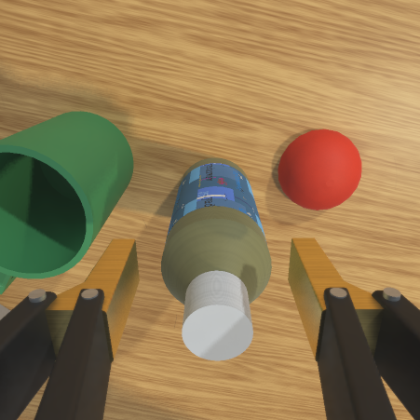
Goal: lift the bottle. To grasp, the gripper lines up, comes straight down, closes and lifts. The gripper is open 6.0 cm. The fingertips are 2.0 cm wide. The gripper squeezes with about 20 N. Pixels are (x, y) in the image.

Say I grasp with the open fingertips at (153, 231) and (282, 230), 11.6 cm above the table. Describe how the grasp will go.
It slips out of the fingers as they lift.
